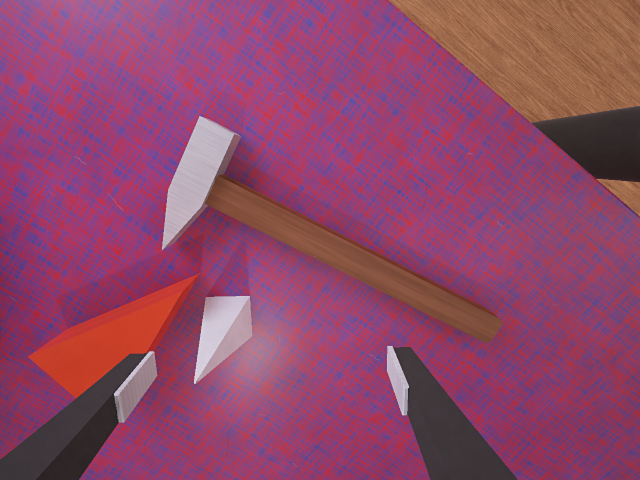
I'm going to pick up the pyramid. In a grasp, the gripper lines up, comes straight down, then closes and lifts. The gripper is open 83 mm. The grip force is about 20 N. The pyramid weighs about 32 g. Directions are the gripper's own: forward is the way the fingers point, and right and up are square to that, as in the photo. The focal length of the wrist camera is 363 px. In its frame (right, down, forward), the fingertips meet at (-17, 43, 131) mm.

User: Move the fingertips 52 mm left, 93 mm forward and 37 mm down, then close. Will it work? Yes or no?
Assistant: No

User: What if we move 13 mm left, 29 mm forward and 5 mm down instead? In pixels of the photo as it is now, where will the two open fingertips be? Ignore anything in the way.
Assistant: (154, 338) and (344, 333)

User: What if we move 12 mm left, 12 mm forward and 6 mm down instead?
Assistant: (141, 360) and (351, 355)

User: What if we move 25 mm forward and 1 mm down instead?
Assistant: (181, 334) and (375, 329)

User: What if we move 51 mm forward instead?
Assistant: (199, 306) and (366, 302)
